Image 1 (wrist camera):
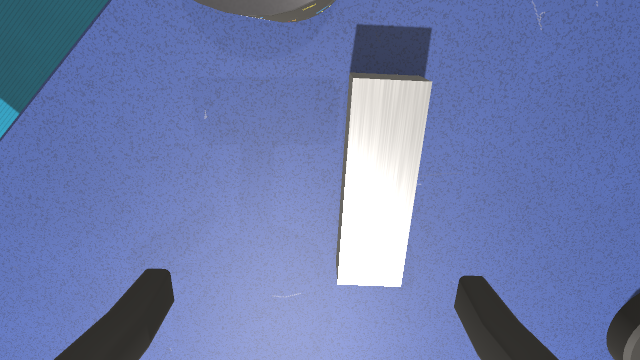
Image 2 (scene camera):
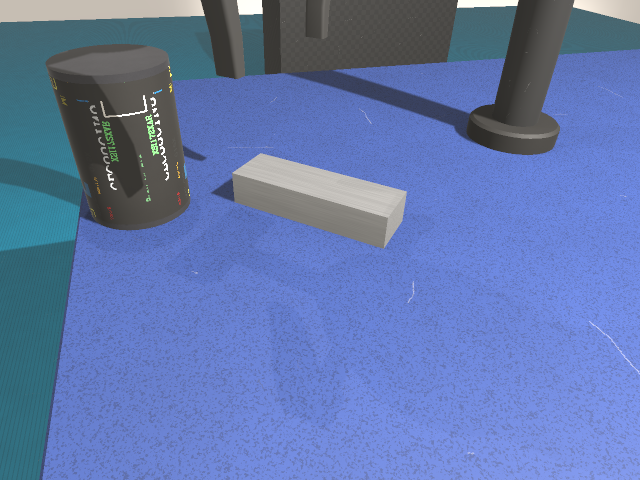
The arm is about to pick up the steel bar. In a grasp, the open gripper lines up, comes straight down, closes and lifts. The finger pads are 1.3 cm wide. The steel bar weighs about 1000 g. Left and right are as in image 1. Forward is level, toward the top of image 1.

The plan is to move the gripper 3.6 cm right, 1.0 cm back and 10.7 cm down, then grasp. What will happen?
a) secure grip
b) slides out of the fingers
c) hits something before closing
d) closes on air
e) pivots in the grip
a
